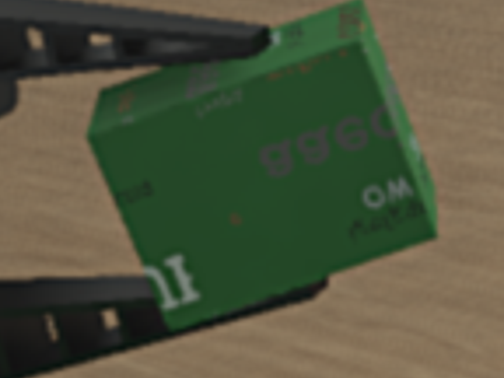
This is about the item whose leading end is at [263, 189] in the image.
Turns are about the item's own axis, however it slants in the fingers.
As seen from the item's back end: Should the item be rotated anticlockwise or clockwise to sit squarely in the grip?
anticlockwise

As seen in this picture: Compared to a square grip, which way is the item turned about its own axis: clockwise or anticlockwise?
anticlockwise
